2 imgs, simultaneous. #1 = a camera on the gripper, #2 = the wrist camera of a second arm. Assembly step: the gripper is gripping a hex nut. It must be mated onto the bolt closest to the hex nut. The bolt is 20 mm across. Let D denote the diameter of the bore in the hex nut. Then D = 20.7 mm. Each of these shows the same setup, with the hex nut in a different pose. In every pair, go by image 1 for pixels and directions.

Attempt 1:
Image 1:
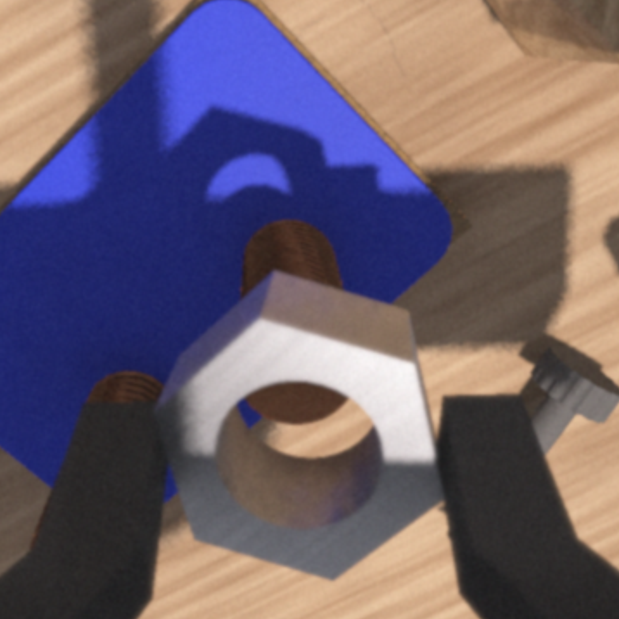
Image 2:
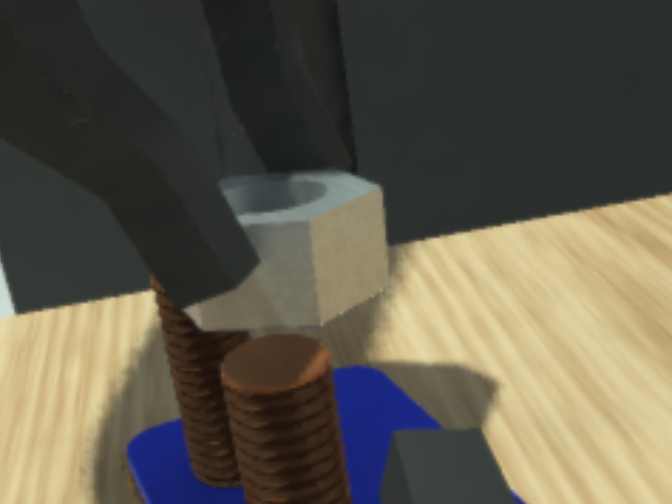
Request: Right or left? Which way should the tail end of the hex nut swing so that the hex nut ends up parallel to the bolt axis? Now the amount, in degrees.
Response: 6.3° right
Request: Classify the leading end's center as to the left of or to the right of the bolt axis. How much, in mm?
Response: 1.3 mm right
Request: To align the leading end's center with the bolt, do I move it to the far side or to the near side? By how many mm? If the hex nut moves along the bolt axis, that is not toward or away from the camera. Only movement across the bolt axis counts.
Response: 3.2 mm to the far side

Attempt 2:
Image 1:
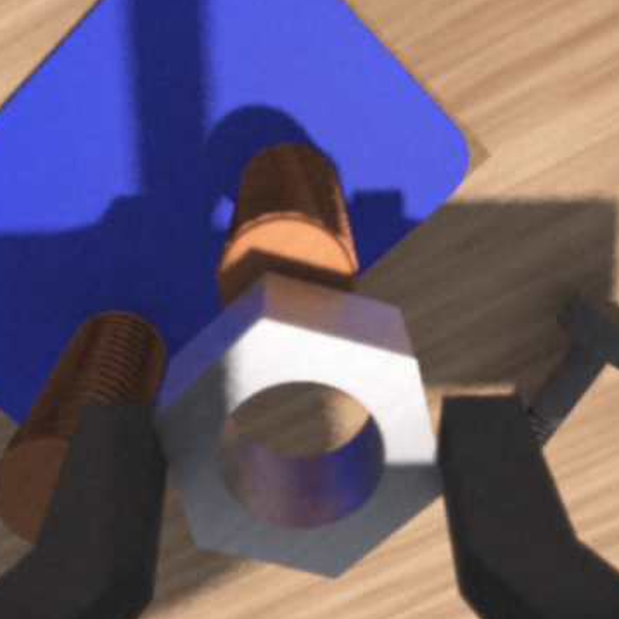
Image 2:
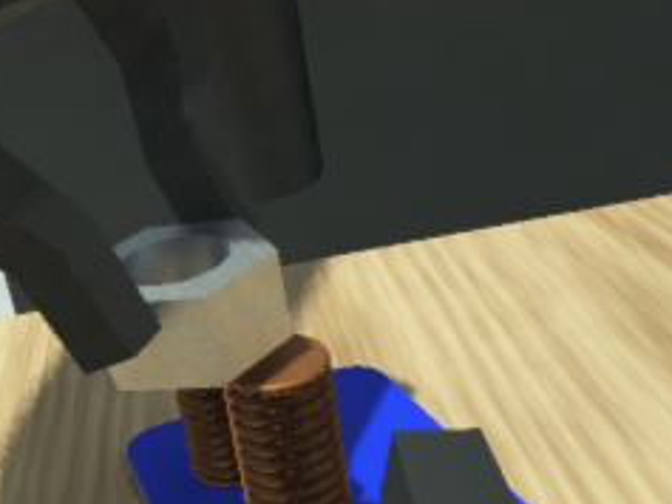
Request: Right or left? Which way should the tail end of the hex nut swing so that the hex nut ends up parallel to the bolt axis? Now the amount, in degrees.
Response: 0.6° left
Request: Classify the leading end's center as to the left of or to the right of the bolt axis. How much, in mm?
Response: 2.1 mm right
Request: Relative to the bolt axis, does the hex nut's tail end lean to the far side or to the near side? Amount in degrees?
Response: 0.5° to the far side
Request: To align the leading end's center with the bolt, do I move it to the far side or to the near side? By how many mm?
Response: 14.9 mm to the near side

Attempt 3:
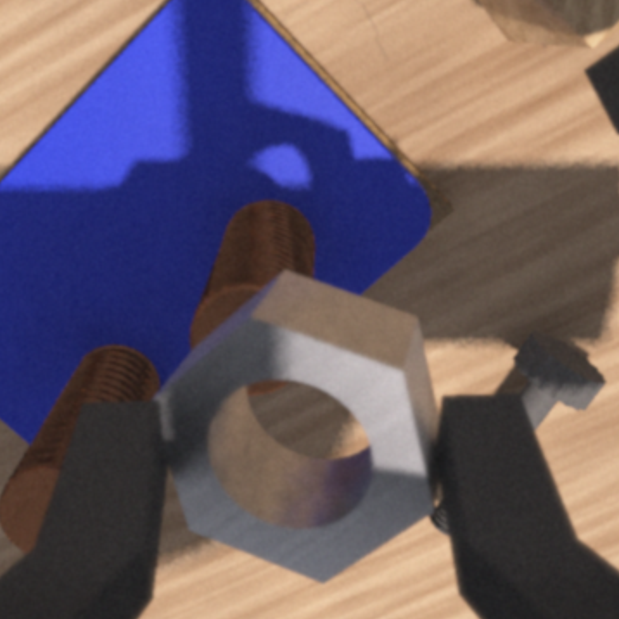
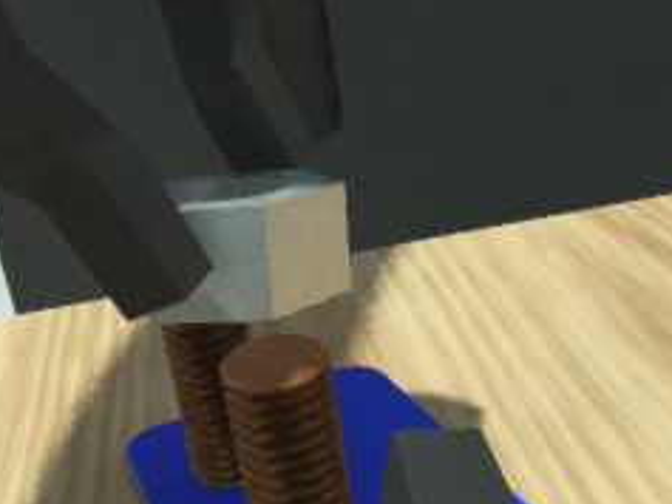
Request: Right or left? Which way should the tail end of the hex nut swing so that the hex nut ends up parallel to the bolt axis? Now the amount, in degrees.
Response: 10.8° right
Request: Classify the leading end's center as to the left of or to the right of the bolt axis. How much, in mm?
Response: 11.0 mm right
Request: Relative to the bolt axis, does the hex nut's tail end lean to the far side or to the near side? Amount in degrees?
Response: 1.4° to the far side
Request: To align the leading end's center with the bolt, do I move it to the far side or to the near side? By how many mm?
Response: 2.1 mm to the far side

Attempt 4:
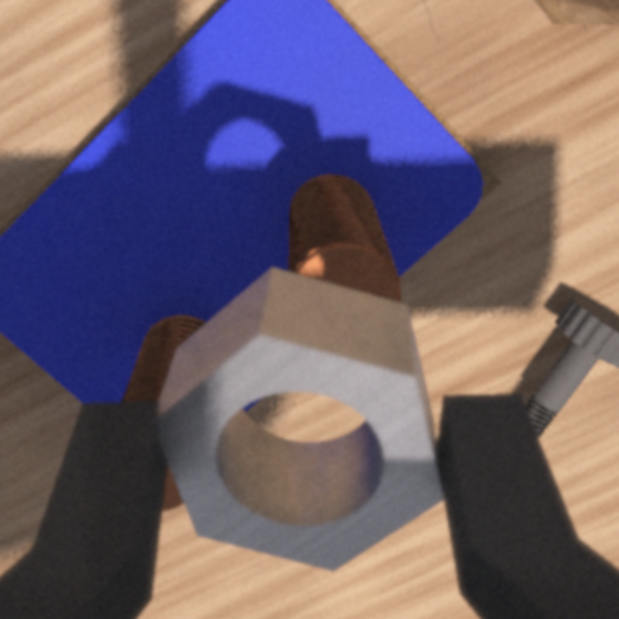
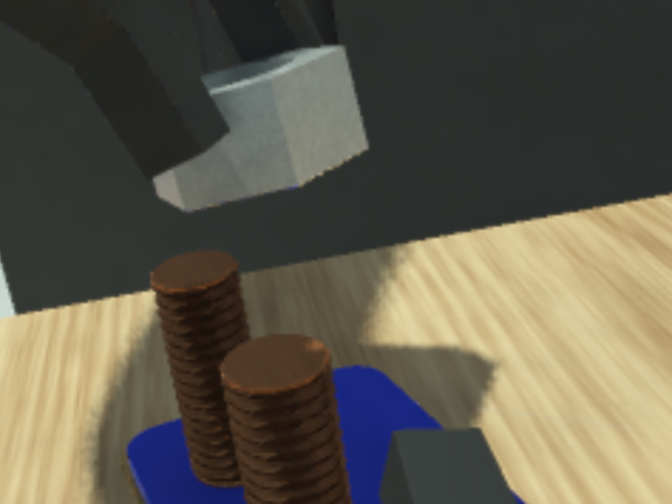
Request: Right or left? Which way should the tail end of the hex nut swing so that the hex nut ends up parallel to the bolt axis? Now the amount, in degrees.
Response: 4.7° right
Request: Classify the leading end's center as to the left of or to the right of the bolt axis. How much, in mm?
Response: 7.2 mm left
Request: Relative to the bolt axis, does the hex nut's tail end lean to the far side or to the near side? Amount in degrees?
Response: 7.7° to the far side
